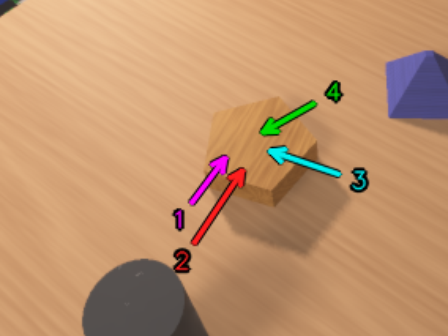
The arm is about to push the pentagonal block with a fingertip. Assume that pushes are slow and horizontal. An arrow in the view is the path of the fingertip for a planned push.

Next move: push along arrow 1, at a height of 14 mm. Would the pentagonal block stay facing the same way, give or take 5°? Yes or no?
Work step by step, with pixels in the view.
The push goes from (192, 202) to (225, 158).
In the view, it goes mostly up.
The center of mass is at (258, 149).
The push's line passes left of the center of mass.
Pushing up, left of the center of mass, turns it clockwise.
Answer: No
